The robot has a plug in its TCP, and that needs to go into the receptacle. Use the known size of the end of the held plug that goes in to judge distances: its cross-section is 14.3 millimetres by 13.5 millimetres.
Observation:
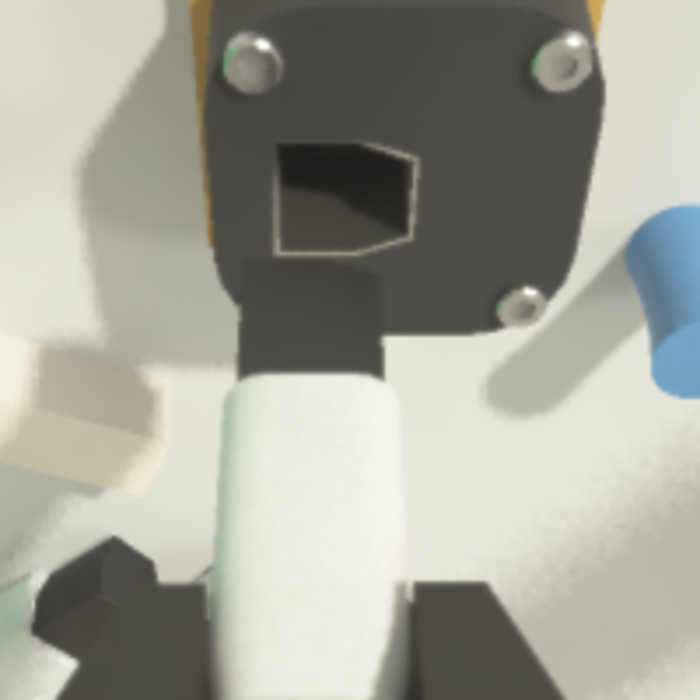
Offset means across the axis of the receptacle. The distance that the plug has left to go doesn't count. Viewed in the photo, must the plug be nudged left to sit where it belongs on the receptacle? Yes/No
No

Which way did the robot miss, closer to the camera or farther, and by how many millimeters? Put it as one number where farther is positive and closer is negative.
+2.2 mm

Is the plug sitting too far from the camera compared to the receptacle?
Yes
